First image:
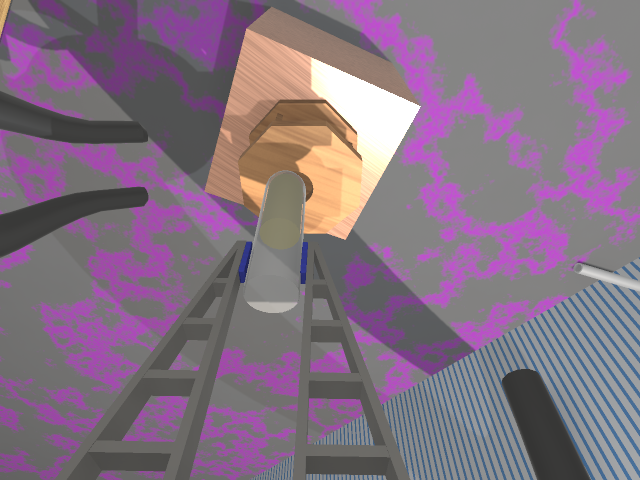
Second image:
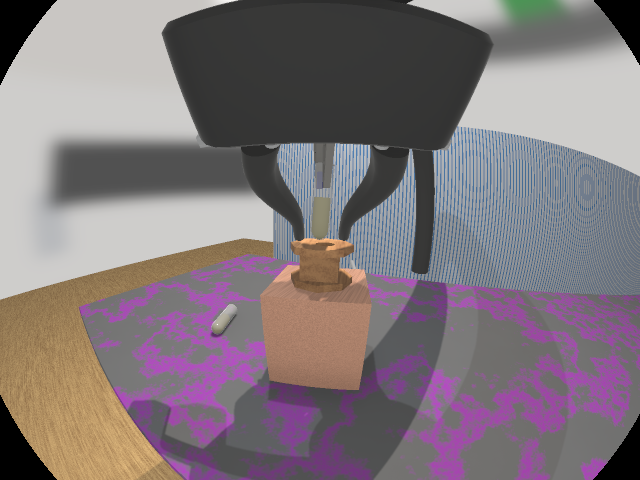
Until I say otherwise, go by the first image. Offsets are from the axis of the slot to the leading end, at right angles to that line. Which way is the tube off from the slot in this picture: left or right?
left

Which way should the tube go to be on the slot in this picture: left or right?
right

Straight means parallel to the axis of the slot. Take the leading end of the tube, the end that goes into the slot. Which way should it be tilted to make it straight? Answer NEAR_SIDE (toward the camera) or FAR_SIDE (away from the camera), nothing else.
FAR_SIDE

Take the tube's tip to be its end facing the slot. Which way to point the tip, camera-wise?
Away from the camera.

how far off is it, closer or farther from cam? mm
closer, 6.1 mm
